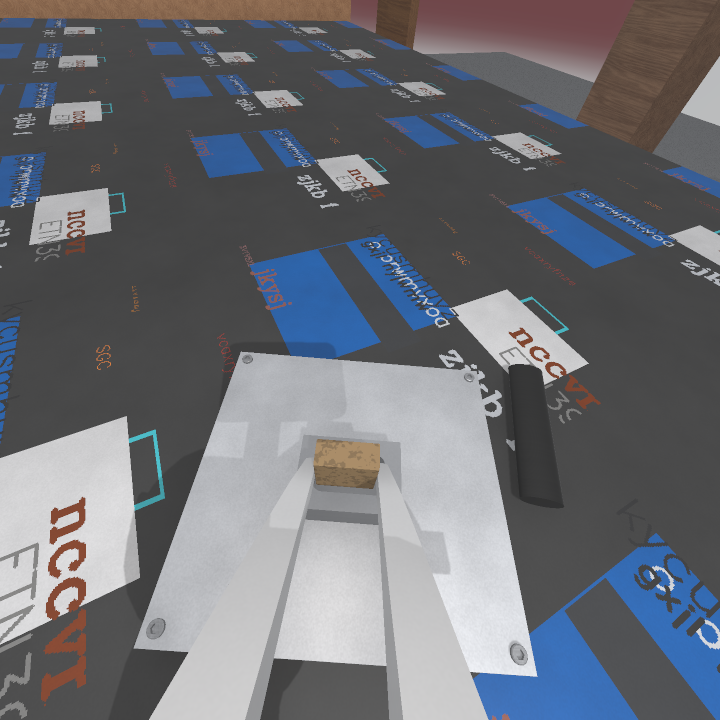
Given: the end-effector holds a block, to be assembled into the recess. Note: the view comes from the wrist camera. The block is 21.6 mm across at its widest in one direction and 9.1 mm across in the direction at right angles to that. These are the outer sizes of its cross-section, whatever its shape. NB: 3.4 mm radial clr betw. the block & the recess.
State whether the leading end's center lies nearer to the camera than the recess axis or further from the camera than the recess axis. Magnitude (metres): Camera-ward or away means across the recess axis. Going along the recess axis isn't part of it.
Nearer, 0.0027 m

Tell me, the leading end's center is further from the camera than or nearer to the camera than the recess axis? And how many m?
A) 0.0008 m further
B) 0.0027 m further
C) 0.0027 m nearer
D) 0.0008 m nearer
C
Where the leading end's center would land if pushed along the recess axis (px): (345, 479)
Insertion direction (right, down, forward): [-0.06, 0.61, 0.79]
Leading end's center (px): (345, 474)
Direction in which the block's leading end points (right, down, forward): [-0.06, 0.60, 0.79]
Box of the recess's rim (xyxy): [311, 450, 385, 496]
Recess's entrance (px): (349, 472)

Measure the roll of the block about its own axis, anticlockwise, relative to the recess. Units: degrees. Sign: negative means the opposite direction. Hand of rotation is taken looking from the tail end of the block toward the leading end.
0
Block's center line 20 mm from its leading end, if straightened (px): (347, 455)
